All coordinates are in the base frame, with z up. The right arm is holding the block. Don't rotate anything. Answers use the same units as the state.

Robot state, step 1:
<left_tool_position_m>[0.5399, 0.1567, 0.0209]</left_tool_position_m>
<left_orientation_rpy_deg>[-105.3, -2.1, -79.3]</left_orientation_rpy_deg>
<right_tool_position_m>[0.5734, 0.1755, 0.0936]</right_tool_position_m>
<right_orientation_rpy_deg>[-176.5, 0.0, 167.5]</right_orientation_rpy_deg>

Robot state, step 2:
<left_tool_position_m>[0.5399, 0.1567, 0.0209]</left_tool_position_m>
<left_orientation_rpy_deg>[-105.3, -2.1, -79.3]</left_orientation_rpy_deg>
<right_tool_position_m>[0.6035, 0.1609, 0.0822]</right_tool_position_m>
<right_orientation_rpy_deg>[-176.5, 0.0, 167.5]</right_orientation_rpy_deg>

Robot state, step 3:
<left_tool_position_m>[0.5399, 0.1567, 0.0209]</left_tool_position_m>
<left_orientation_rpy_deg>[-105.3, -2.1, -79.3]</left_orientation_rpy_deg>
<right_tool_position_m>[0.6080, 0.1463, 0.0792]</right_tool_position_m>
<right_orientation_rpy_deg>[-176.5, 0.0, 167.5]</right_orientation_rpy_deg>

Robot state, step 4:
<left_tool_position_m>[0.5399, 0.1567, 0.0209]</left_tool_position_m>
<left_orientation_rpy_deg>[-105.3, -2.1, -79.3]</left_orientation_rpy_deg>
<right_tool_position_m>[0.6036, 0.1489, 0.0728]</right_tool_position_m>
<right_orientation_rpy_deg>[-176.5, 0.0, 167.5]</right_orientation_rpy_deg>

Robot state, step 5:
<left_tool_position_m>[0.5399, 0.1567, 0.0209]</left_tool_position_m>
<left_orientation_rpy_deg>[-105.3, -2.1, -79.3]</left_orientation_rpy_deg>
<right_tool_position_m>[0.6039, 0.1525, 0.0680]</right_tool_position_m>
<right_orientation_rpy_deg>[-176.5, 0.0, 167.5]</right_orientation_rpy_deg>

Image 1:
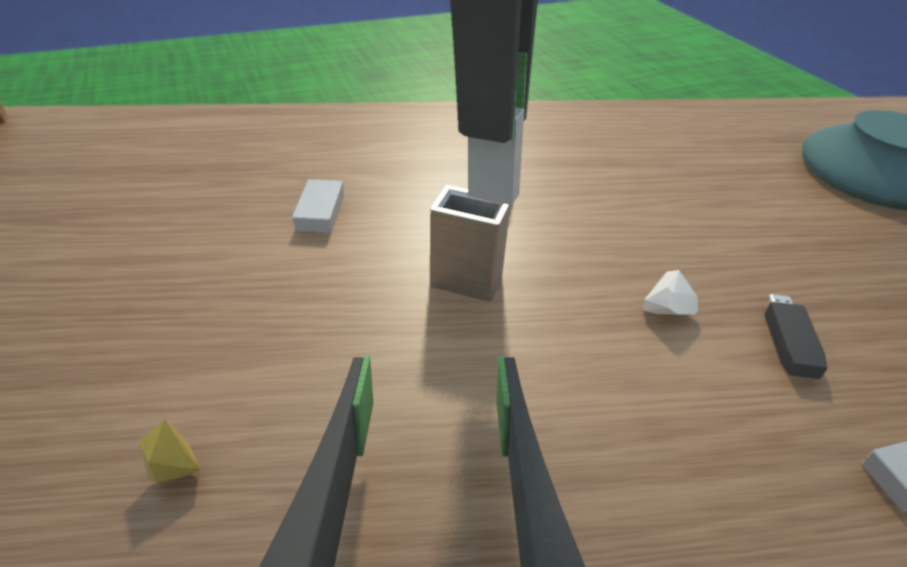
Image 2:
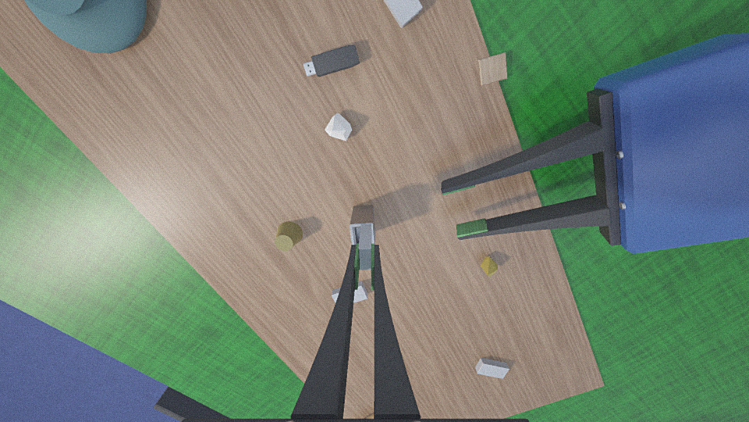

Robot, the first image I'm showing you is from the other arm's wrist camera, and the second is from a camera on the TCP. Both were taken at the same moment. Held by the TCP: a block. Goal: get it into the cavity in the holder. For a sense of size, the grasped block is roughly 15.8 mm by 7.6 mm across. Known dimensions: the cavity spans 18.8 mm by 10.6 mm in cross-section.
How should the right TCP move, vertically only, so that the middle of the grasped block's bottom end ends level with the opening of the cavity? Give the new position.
[0.6039, 0.1525, 0.0604]

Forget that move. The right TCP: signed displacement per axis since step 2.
[0.0004, -0.0084, -0.0142]
